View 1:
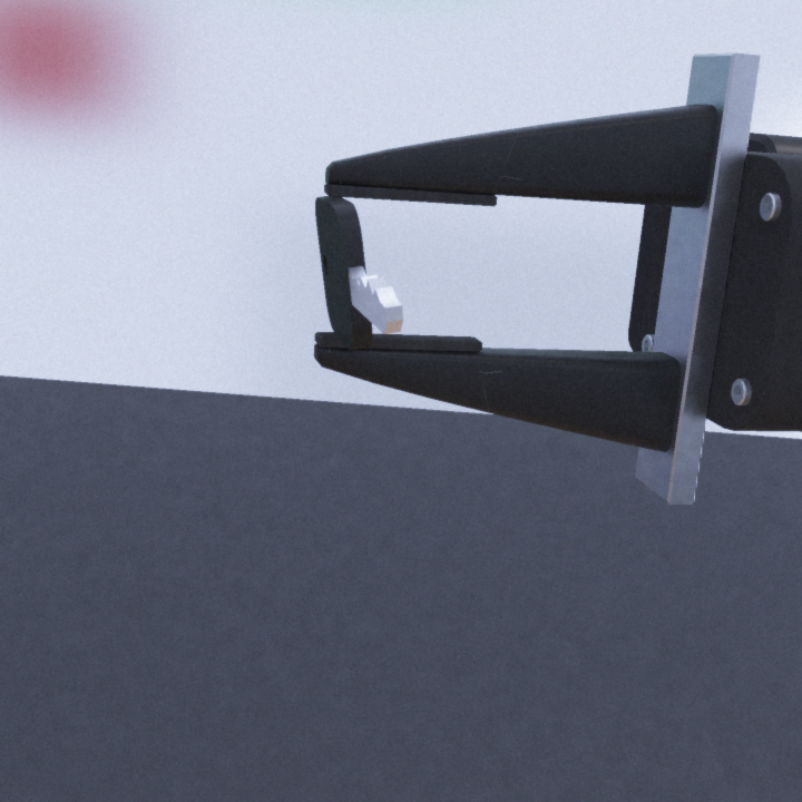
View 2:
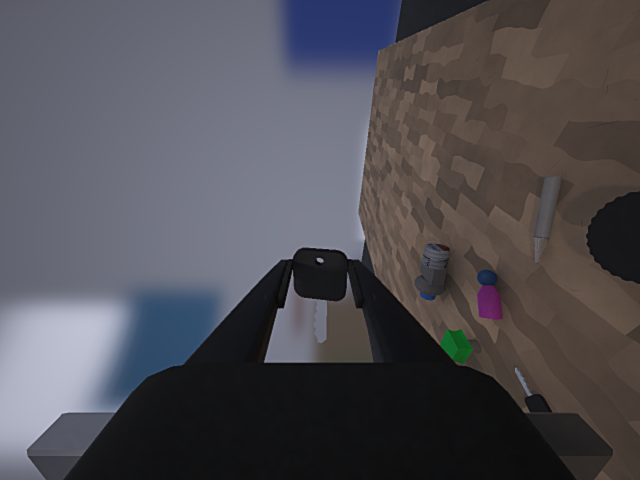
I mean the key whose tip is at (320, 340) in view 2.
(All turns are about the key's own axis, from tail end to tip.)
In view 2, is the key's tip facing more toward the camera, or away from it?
Away

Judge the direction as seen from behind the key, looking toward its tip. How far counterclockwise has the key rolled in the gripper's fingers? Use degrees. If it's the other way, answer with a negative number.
-10.8

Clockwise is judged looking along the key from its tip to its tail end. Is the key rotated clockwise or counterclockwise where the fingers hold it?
Counterclockwise

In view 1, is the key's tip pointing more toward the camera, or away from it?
Toward

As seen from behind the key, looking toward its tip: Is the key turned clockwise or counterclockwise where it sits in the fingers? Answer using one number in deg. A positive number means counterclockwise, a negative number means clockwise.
-10.8

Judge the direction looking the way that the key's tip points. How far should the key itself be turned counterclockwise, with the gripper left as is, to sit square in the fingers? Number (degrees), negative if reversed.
10.8
